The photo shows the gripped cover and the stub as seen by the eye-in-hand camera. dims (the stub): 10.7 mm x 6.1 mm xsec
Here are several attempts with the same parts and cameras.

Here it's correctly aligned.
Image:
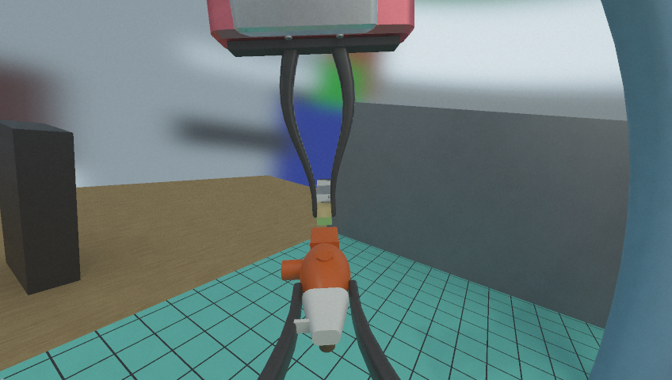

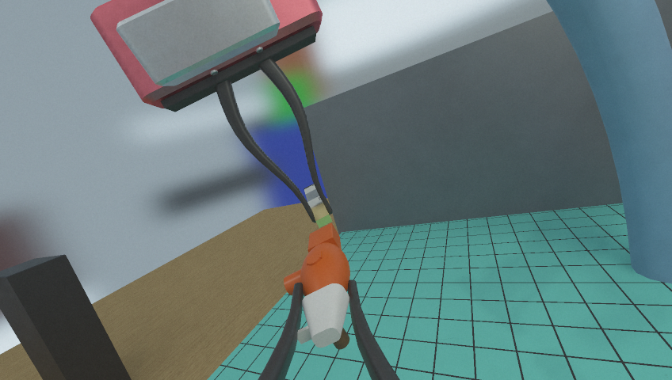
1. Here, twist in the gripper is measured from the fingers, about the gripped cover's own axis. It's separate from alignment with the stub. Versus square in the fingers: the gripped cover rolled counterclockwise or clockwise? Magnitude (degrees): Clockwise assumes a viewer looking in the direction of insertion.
counterclockwise, 26°
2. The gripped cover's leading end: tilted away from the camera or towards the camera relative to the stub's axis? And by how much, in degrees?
towards, 1°
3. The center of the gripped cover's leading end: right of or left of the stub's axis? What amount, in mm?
left, 3 mm
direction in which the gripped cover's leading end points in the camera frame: [-0.05, -0.29, 0.96]
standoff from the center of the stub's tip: 25 mm

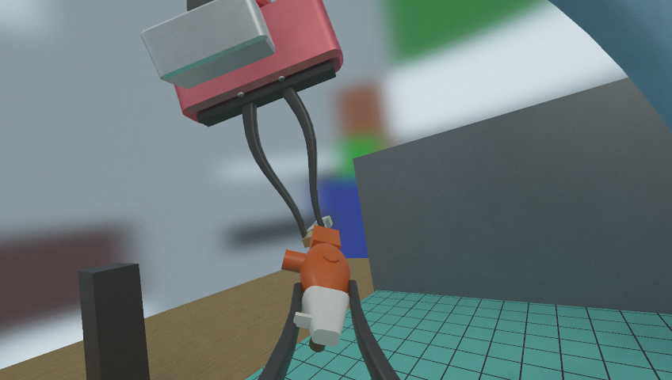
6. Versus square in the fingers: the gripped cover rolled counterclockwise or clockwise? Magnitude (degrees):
clockwise, 17°
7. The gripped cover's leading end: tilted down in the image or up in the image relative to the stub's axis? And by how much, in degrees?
up, 15°
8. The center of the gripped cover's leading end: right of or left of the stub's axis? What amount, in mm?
right, 11 mm
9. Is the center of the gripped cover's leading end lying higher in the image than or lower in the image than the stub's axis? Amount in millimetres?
higher, 7 mm
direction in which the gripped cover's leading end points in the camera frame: [-0.05, -0.29, 0.96]
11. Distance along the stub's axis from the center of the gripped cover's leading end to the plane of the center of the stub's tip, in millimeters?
Can't tell exactly at this size: roughly 9 to 29 mm. A closer look would settle it.

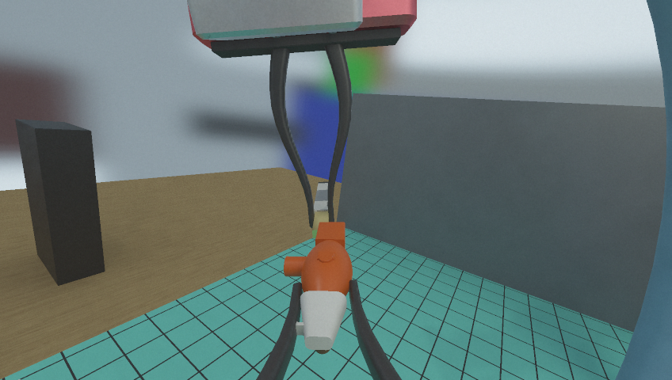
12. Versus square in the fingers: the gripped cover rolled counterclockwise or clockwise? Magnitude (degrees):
0°
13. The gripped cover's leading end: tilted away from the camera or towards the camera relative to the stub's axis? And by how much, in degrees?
towards, 3°
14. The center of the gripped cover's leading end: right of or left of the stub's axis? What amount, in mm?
right, 7 mm
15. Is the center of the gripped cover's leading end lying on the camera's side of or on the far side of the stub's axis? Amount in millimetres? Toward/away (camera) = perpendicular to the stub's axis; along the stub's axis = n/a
camera's side, 8 mm
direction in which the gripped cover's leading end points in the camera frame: [0.05, -0.36, 0.93]
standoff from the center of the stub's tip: 9 mm
